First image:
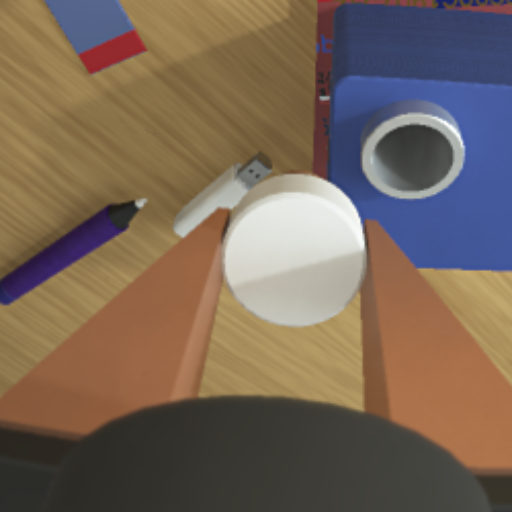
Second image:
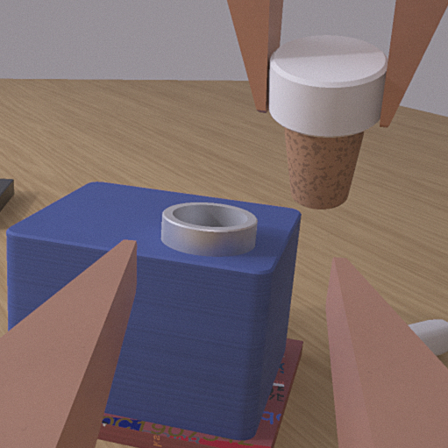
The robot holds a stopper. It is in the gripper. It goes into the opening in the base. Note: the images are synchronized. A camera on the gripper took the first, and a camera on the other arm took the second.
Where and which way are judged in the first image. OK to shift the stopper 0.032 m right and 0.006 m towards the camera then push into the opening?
No. Tilt the stopper's back end 3° left and 20° away from the camera, pivoting on its tip. Then make that move, and slide it straight in.
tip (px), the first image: (298, 200)
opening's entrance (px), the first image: (413, 159)
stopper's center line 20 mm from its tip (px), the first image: (296, 225)
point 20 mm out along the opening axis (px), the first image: (419, 204)
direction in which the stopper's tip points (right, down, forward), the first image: [0.06, -0.33, 0.94]
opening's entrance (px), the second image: (210, 215)
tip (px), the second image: (319, 192)
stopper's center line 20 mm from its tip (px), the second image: (323, 134)
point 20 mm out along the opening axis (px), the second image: (215, 150)
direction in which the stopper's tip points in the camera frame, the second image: [0.03, 0.78, 0.62]
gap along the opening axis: 0.009 m
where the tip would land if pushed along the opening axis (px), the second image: (315, 222)
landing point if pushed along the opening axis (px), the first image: (300, 179)

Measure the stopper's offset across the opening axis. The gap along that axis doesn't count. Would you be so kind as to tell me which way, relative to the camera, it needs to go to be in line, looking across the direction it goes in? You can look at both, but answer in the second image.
Toward the camera

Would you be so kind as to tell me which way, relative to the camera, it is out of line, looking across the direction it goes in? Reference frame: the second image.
Away from the camera

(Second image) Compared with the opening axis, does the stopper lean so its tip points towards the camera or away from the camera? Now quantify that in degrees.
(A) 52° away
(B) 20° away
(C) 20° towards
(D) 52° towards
B

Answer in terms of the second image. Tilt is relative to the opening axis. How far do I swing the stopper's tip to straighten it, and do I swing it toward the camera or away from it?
20°, toward the camera
